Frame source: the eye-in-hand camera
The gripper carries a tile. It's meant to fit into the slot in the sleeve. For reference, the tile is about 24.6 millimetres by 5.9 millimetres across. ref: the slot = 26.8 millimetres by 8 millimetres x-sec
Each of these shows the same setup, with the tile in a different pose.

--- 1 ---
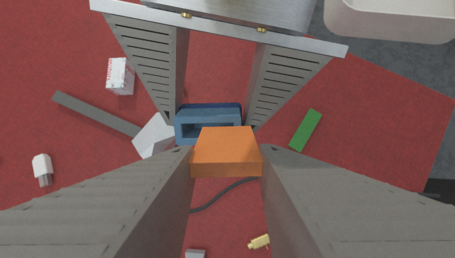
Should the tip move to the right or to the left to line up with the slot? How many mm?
9.8 mm left

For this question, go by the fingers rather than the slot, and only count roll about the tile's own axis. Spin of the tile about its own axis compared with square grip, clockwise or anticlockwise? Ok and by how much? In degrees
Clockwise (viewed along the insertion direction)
0°

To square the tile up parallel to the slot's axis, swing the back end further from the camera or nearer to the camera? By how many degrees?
2° further

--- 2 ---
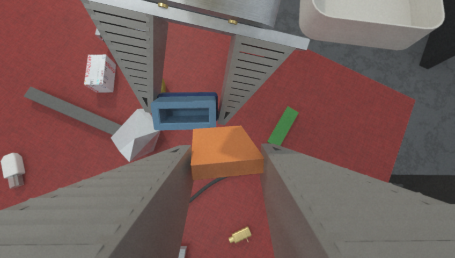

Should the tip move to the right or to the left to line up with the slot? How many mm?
19.0 mm left

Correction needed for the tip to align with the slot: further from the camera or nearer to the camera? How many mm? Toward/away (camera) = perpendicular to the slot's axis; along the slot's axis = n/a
1.8 mm nearer

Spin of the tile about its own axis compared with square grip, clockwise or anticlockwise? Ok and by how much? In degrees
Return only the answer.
0°

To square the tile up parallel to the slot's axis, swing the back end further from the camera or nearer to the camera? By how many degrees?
3° further

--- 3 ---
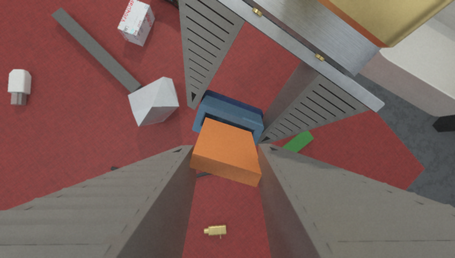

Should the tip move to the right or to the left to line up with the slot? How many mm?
0.2 mm right

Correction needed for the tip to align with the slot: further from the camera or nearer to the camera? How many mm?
0.3 mm nearer

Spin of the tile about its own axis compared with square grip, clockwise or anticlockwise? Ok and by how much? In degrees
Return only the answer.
21° clockwise

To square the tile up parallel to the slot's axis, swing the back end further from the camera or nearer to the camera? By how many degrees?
5° further

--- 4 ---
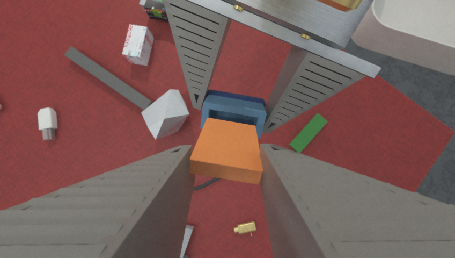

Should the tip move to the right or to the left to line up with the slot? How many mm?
0.9 mm right

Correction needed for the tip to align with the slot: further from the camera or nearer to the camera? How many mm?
0.2 mm further

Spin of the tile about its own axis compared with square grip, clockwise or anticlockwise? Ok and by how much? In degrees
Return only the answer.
10° clockwise

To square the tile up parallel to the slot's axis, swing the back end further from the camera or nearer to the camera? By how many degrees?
0°

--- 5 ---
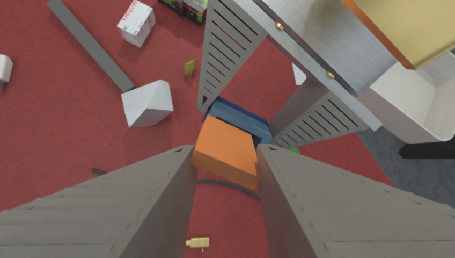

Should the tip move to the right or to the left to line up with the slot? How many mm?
4.7 mm right

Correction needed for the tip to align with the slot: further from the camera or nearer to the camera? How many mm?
3.2 mm further

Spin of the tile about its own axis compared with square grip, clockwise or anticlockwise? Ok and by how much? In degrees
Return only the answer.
28° clockwise

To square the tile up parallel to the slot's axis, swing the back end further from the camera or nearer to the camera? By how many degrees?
0°

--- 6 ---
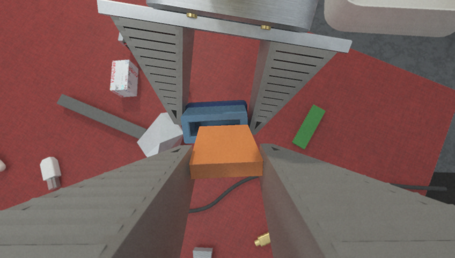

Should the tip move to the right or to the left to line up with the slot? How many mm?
4.8 mm left

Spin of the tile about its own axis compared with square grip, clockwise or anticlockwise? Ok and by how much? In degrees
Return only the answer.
0°

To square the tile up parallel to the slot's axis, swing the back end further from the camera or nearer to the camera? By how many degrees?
2° further

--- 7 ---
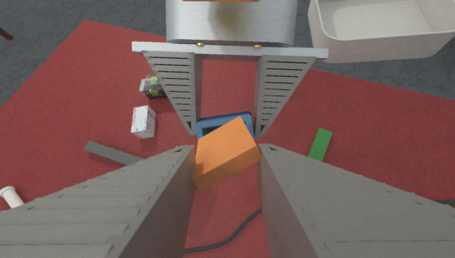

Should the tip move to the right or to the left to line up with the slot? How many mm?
0.3 mm right

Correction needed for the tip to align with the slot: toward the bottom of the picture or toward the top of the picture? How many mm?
2.4 mm down

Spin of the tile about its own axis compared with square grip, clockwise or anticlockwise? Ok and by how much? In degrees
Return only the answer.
28° anticlockwise

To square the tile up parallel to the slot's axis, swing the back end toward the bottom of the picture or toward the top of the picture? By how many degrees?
11° up

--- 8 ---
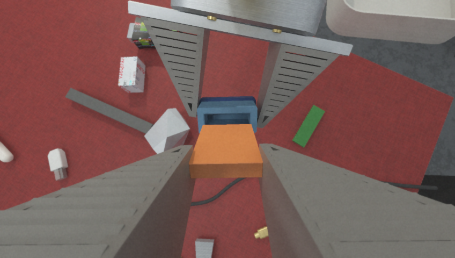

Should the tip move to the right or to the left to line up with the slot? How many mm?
0.0 mm

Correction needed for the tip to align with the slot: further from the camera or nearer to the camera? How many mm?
0.0 mm

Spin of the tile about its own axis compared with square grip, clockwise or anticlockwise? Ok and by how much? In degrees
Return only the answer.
0°

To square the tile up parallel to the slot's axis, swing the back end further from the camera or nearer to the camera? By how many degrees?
0°
